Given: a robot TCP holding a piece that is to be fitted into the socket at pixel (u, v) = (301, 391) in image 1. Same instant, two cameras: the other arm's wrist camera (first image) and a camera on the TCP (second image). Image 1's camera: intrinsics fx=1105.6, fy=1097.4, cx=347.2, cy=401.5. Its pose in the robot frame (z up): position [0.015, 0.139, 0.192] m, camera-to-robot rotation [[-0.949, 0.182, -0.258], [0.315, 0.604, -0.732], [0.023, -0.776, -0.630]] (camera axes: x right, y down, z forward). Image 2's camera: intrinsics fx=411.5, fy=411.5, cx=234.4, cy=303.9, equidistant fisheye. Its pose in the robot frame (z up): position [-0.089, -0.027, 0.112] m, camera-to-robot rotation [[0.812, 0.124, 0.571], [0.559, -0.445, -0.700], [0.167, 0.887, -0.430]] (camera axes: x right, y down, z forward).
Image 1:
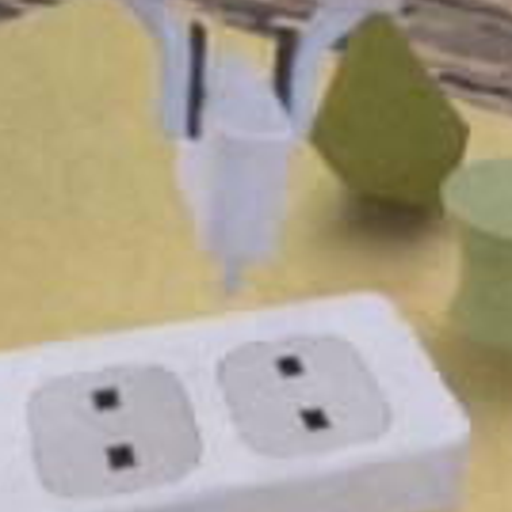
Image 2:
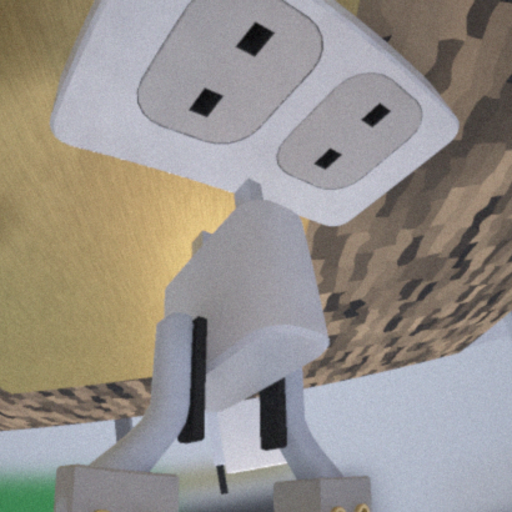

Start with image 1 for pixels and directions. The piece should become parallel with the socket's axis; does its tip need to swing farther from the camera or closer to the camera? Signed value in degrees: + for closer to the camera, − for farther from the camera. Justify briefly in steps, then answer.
Tip at (216, 269)
30 mm back along its center line: (230, 162)
If it were straight, that would be at (209, 160)
The difference has a component of 0.8 px closer to the camera
At about 1.95 px/mm, that's 0.8 / 1.95 = 0.4 mm
Its tail end leans asin(0.4 / 30) = 1° that way, so its tip points farther from the camera
Final answer: +1
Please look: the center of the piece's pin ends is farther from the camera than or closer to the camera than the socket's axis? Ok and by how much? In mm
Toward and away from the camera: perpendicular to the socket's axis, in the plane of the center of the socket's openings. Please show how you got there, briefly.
Image 1: tip at (216, 269), socket at (301, 391)
Image 2: tip at (223, 213), socket at (229, 72)
Let g be the gap along the axis, d the offset away from image 1's camera, and s the offset to the right in image 1
s ≈ -20.1 mm
In image 1 it looks 31.1 mm out along the axis: 0.78 g + 0.62 d + 0.03 s = 31.1
In image 2 it looks -12.6 mm across the axis (right is positive): -0.88 d - 0.47 s = -12.6
Solving: g = 20.7 mm, d = 25.1 mm
Final answer: Farther, 25.1 mm
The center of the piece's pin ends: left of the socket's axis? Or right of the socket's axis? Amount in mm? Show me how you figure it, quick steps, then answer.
Tip at (216, 269), socket at (301, 391)
Gap along the axis ≈ 20.7 mm
Pushed straight in, it lands at (220, 335)
Its miss has a component of 79.1 px left
Scale that way ≈ 3.94 px/mm
Offset = 79.1 / 3.94 = 20.1 mm
Final answer: Left, 20.1 mm
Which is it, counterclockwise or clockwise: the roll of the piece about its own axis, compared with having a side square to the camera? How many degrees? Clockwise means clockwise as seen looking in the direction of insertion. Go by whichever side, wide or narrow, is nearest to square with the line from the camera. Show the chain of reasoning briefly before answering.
Across its tip, its midline runs from (208, 269) to (224, 268)
Square to the camera, that would run from (208, 268) to (224, 270)
So it's rolled about 16° counterclockwise
Final answer: Counterclockwise, 16°
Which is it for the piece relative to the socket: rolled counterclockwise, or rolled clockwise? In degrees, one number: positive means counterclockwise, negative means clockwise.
-1
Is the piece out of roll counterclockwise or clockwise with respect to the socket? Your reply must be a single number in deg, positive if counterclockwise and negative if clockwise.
-1
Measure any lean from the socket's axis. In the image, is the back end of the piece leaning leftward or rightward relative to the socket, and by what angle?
Rightward, 9°
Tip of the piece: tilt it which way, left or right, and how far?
9° to the right
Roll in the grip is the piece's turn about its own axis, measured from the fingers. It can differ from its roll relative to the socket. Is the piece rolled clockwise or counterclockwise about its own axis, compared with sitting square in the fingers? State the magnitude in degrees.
0°
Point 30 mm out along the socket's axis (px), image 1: (301, 290)
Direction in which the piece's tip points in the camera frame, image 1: [-0.18, 0.76, 0.62]
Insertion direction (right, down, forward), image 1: [-0.02, 0.78, 0.63]
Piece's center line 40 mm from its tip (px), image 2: (234, 345)
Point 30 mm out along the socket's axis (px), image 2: (253, 149)
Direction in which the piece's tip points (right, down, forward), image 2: [-0.07, -0.84, 0.54]
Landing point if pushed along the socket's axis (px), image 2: (213, 161)
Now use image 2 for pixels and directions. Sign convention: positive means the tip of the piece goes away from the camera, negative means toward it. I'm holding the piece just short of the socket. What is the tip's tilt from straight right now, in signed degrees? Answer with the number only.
8
